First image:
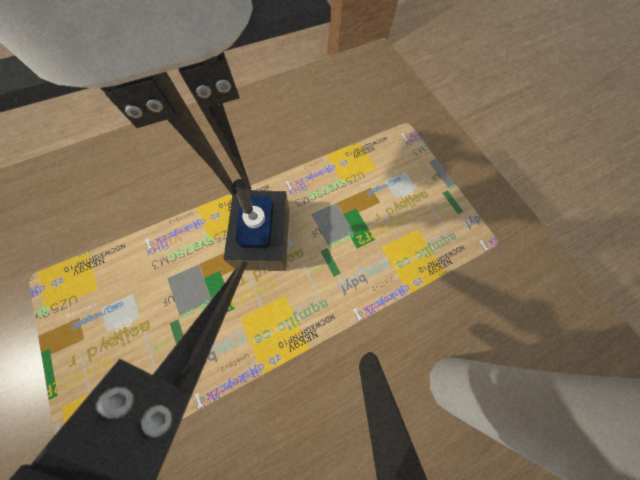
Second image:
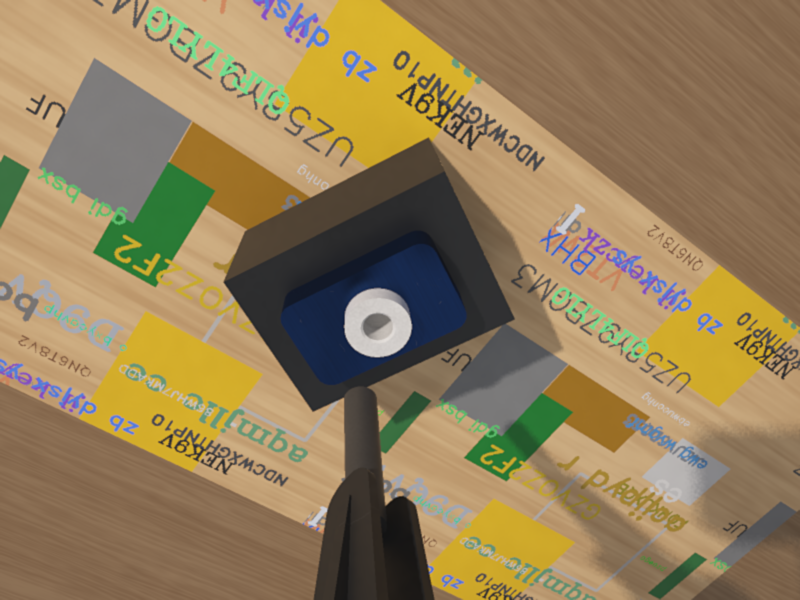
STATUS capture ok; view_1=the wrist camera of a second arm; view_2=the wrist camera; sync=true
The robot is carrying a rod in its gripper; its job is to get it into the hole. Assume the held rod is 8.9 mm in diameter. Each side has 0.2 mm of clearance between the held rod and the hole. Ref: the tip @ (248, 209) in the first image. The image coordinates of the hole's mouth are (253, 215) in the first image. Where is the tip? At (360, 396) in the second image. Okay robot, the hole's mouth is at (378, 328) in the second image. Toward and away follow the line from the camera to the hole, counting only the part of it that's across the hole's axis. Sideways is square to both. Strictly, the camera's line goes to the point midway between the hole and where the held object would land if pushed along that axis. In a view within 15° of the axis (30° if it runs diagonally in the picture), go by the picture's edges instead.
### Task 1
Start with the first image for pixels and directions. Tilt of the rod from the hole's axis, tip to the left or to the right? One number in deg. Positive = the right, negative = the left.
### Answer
-3.7
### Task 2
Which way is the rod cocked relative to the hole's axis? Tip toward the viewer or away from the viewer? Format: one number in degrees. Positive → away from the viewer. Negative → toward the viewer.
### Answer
3.6
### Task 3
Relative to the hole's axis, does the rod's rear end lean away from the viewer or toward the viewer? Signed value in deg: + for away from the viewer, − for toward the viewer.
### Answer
-3.6
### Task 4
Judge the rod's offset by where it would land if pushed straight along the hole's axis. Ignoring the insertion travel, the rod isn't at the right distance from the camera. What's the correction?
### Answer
Move it farther from the camera.
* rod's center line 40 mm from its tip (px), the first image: (240, 186)
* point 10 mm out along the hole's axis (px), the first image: (251, 211)
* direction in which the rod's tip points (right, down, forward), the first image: [-0.13, 0.30, 0.95]
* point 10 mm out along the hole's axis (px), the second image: (379, 344)
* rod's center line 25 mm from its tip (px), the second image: (363, 464)
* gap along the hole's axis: 28.7 mm
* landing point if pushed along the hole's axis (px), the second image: (359, 343)
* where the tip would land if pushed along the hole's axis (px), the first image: (254, 222)
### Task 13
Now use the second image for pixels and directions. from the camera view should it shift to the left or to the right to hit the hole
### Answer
to the right
